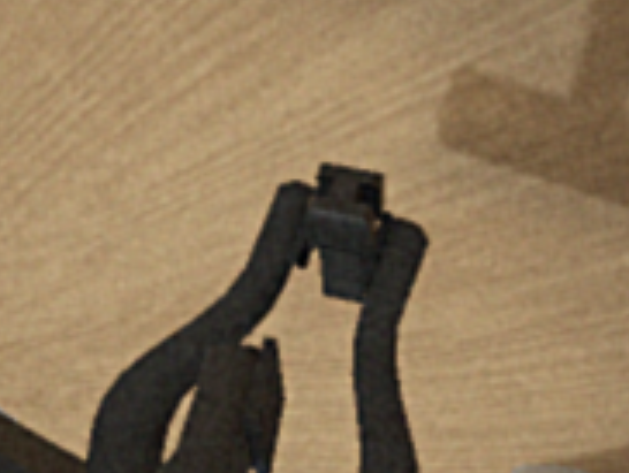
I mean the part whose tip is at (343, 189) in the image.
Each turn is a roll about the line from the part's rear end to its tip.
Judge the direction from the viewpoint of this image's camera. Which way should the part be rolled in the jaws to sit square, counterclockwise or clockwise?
clockwise
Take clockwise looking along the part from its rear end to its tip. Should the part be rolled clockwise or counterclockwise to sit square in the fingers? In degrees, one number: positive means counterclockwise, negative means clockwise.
+9
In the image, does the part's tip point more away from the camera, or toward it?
toward
